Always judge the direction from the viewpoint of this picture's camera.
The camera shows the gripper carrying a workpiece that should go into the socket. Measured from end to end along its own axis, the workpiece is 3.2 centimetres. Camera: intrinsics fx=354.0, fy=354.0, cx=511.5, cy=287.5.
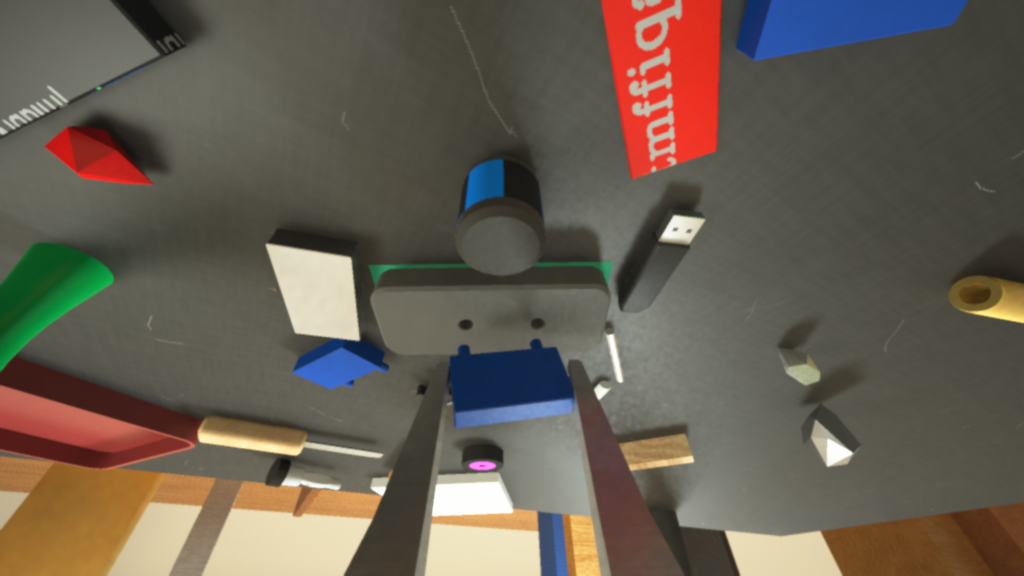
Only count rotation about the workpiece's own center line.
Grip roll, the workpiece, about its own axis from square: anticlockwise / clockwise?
Clockwise

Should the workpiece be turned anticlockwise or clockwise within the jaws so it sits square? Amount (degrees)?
Anticlockwise, 6°
